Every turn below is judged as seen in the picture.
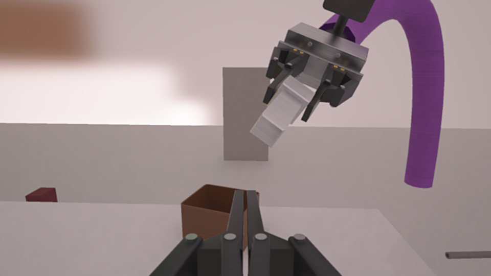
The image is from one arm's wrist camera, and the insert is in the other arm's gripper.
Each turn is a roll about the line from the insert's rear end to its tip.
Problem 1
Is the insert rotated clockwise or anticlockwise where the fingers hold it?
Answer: Clockwise
